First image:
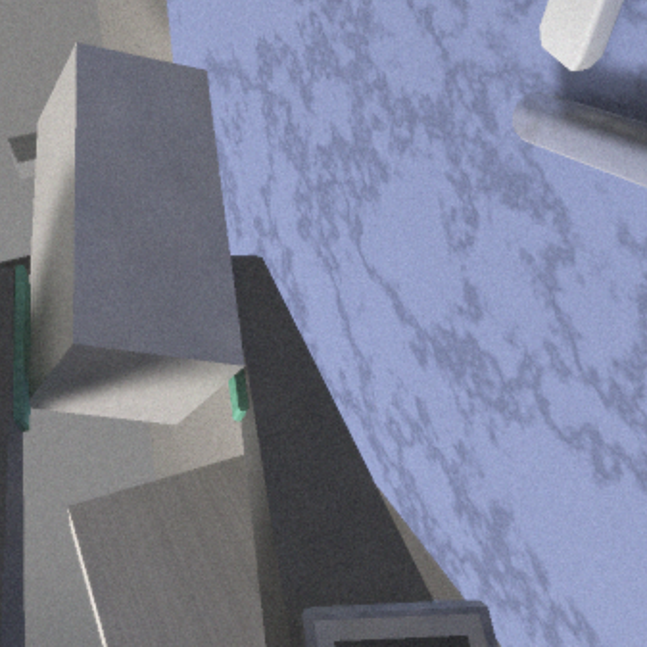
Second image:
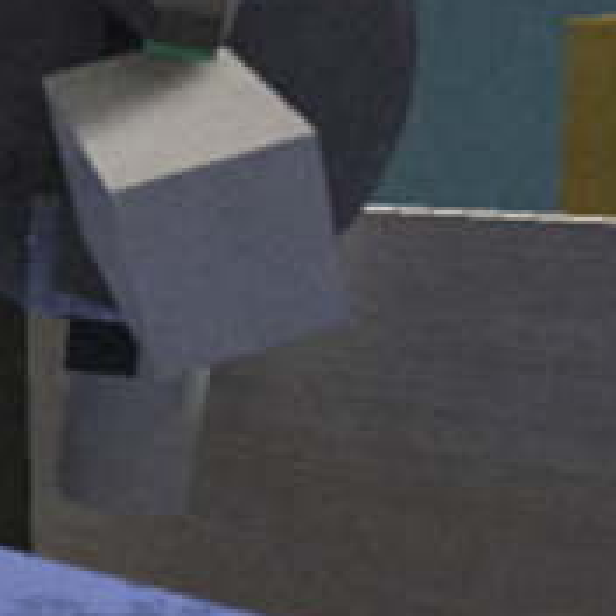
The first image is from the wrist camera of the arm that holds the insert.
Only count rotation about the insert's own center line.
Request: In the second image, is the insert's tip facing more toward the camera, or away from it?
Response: Toward
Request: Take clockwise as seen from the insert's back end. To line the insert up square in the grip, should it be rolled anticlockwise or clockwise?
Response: Anticlockwise
